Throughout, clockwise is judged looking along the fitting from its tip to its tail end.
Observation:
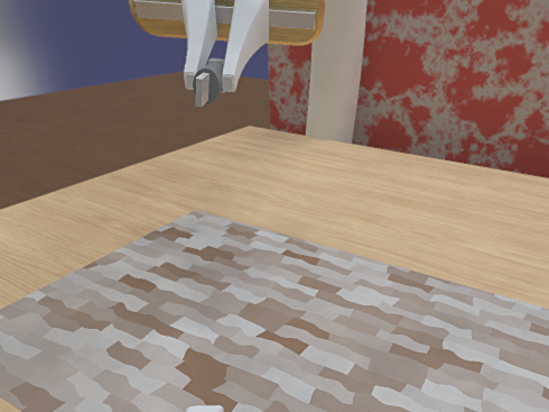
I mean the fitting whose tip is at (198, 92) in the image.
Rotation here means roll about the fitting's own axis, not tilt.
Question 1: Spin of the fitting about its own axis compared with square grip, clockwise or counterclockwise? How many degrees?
5° clockwise
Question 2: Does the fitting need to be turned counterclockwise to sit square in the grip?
yes
